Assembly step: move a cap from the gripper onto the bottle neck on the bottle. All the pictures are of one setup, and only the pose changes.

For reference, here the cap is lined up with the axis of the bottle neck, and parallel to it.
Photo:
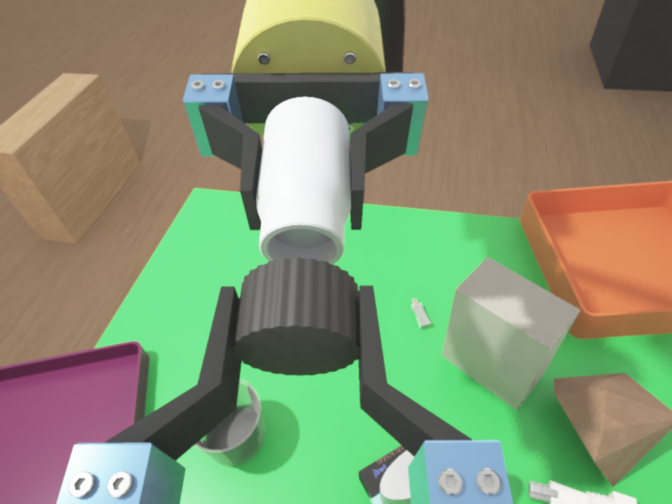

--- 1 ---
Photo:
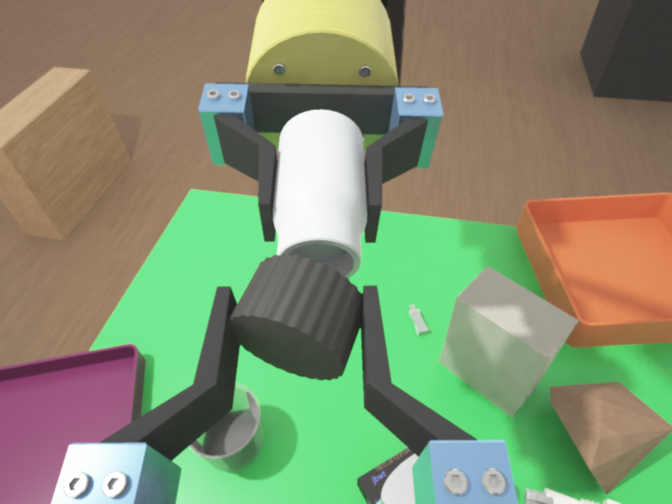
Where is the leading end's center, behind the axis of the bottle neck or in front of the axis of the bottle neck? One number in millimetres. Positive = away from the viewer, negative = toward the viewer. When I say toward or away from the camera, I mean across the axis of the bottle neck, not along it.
-2.9
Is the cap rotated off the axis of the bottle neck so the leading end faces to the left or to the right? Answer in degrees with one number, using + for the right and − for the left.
20
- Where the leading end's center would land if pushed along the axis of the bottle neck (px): (312, 259)
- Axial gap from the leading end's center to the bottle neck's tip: 11.8 mm

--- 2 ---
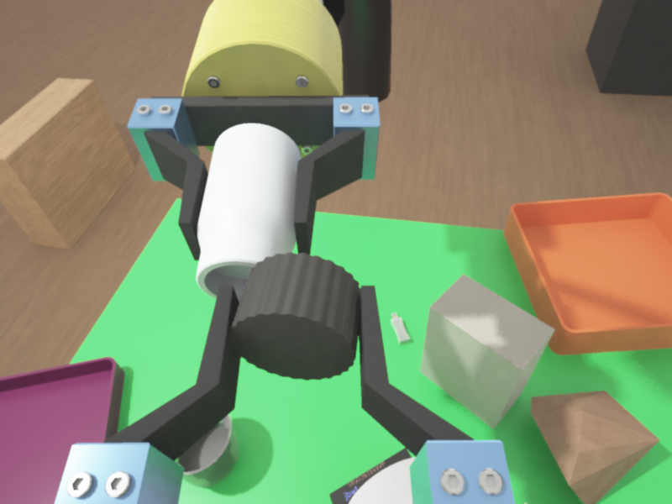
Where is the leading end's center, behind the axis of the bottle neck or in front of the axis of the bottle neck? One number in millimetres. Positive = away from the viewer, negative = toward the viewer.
-4.7
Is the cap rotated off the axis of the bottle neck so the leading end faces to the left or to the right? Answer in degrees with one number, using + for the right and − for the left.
9
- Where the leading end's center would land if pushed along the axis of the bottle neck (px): (305, 282)
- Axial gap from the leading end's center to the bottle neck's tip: 3.3 mm

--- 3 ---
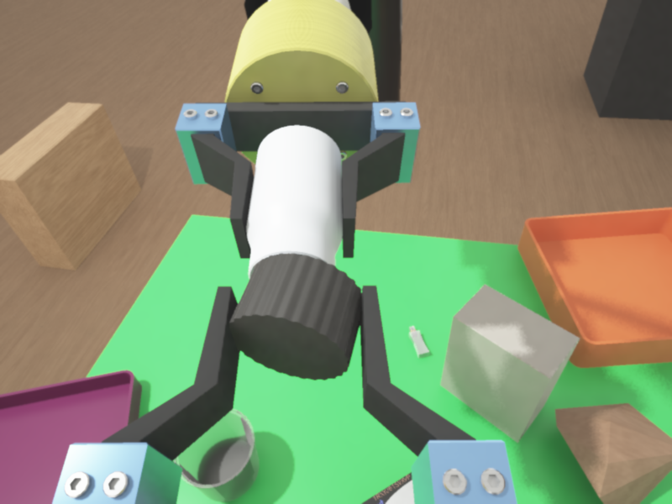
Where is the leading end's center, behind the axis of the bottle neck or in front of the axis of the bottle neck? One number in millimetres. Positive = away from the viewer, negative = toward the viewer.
-2.8
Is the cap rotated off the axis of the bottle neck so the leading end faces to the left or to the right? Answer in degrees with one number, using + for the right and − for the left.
15
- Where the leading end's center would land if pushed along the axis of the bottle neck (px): (309, 274)
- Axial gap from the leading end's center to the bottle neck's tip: 6.1 mm

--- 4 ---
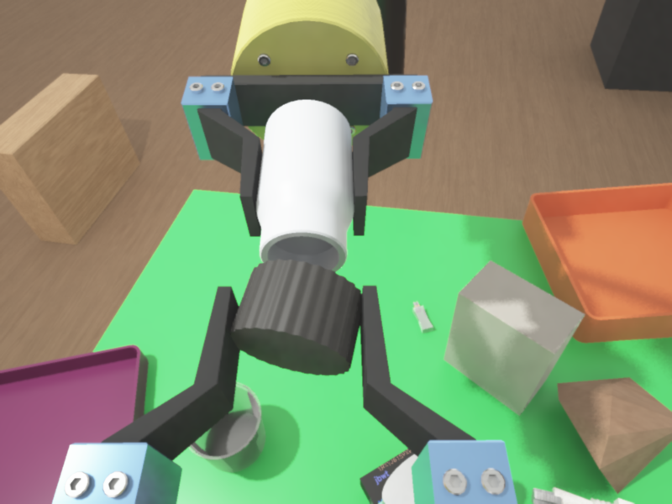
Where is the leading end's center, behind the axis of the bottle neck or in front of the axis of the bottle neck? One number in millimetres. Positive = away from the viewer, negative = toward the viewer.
1.5
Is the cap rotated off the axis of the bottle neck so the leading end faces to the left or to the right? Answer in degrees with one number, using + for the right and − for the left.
13
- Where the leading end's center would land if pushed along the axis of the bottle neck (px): (308, 260)
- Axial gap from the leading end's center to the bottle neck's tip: 10.8 mm

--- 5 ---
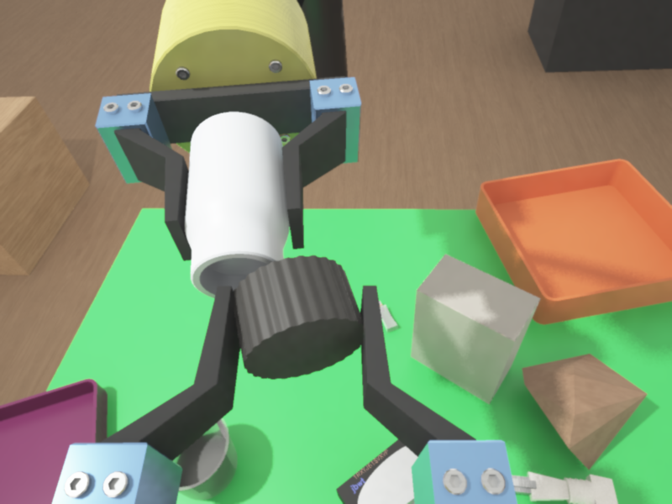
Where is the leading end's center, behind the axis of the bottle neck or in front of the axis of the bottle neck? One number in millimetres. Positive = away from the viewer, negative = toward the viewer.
3.0
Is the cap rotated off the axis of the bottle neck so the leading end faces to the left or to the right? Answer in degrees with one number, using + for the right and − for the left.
-9
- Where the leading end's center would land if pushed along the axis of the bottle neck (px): (289, 282)
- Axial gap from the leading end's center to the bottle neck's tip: 3.2 mm

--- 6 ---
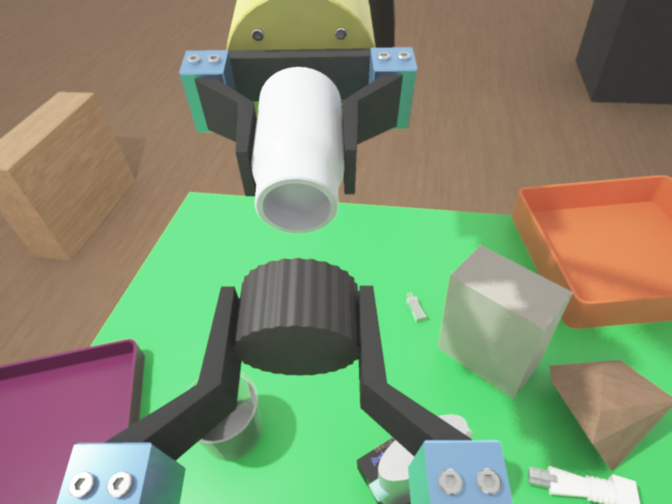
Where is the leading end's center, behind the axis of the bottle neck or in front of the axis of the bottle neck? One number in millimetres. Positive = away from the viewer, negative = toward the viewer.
6.3
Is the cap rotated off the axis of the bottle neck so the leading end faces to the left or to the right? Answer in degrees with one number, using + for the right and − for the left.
1
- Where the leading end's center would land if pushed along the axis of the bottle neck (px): (302, 221)
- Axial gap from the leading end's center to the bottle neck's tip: 28.0 mm

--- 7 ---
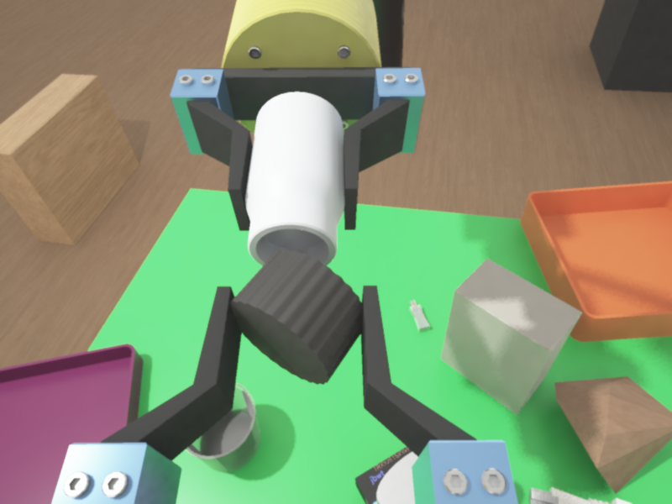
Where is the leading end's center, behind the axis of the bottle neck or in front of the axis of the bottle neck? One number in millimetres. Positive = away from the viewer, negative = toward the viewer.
4.7
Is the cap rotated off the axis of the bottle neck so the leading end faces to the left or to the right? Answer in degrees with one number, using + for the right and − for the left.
33
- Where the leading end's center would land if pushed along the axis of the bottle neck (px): (318, 260)
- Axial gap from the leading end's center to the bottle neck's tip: 11.6 mm
